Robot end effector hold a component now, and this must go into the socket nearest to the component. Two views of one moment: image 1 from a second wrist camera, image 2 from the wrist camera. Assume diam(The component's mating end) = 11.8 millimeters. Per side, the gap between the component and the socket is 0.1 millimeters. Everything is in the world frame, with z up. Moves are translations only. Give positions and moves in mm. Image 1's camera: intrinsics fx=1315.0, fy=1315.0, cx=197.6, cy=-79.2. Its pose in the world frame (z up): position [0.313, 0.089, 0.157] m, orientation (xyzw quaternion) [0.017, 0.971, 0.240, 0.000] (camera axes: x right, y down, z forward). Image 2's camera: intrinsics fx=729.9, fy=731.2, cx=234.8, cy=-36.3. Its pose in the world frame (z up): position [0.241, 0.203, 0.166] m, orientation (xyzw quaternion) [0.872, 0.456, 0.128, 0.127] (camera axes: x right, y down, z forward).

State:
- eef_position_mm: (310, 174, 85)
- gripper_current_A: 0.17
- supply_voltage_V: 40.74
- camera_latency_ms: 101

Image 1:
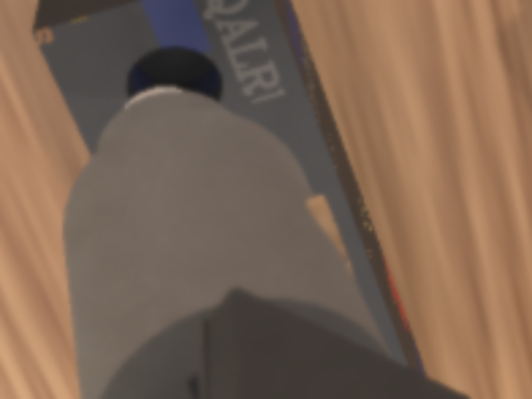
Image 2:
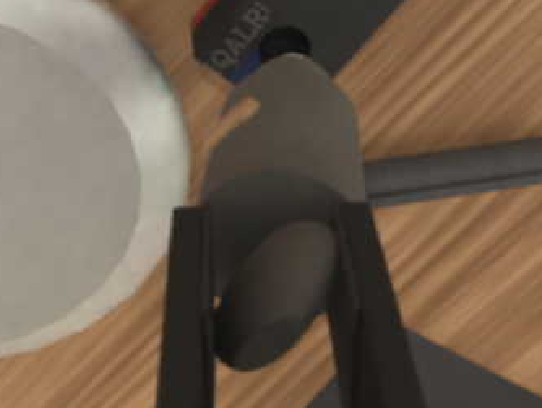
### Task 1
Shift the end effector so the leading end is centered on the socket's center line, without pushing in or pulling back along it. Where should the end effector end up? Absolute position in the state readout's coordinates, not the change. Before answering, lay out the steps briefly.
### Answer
Now at (310, 174, 85)
Move by (-2, 0, 0)
x: 310 - 2 = 308
y: 174 + 0 = 174
z: 85 + 0 = 85
Answer: (308, 174, 85)
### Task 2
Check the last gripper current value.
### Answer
0.17 A
